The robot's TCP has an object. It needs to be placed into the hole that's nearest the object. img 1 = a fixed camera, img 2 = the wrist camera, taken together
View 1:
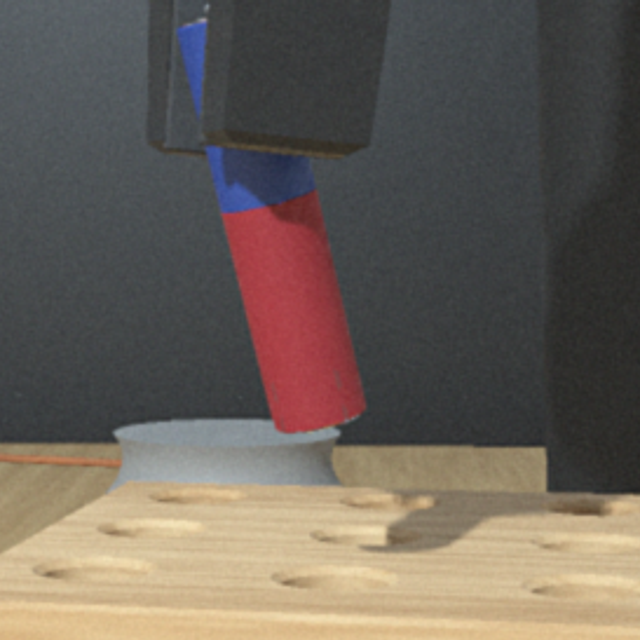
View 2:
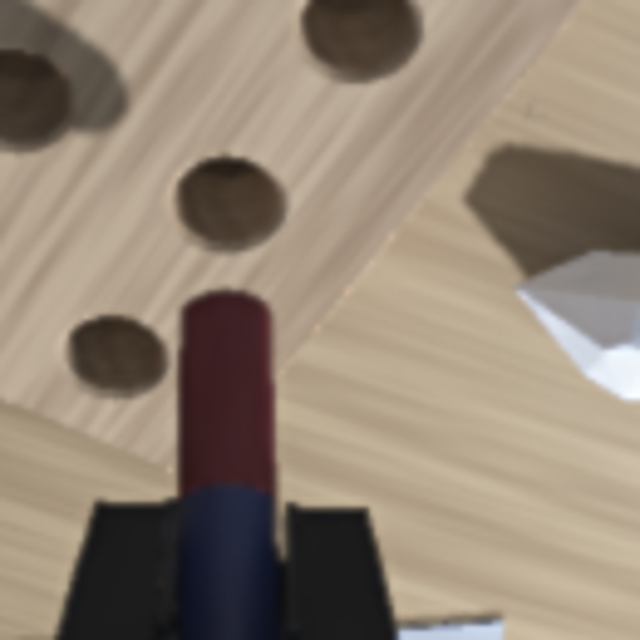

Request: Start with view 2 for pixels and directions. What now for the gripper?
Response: Tilt the object's rear end 15° nearer to the camera, pivoting on its tip. Shift the object 2.0 mm nearer to the camera. Then push it straight in.
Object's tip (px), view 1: [321, 420]
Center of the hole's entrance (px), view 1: [334, 577]
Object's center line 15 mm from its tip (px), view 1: [289, 288]
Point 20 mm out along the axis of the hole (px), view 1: [337, 402]
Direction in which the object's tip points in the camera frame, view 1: [0.24, 0.90, 0.35]
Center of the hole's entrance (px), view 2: [226, 204]
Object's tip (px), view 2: [225, 313]
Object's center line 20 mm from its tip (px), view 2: [227, 469]
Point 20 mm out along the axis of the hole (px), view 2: [225, 311]
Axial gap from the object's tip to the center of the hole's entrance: 18.1 mm
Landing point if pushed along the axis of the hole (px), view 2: [226, 217]
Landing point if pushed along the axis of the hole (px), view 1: [319, 578]
